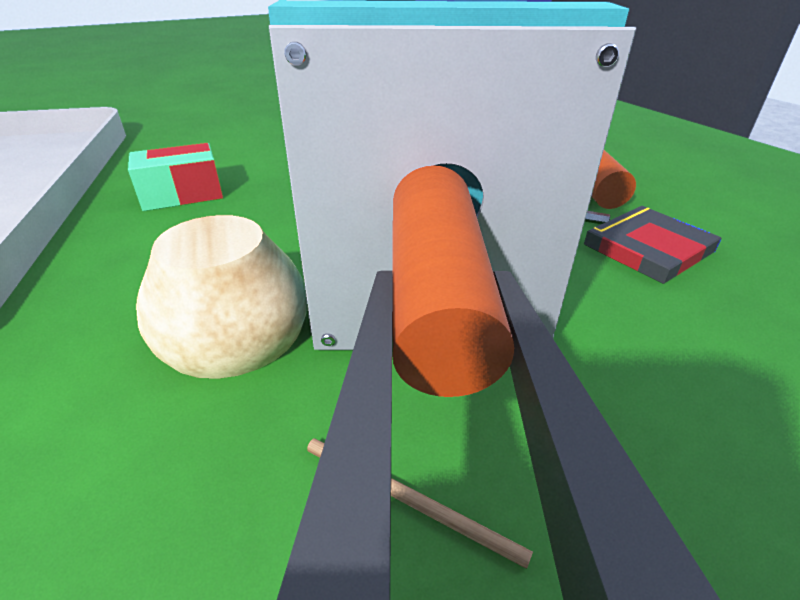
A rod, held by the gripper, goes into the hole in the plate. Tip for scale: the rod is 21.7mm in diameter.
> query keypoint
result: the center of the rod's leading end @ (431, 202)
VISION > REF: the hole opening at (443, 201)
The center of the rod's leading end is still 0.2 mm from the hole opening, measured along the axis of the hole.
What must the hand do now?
Shift the rod 3.5 mm right. Then push it straight in.
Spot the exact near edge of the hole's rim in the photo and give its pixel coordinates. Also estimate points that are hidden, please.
(438, 164)
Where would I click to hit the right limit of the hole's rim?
(483, 194)
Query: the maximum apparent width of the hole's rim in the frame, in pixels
80 px
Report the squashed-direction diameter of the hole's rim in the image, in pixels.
72 px
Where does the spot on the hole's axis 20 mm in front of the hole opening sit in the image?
(450, 237)
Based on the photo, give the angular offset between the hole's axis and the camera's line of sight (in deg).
26 degrees
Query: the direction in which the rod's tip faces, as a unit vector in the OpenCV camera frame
[-0.01, -0.60, 0.80]
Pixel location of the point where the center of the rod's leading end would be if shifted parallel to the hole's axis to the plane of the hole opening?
(431, 202)
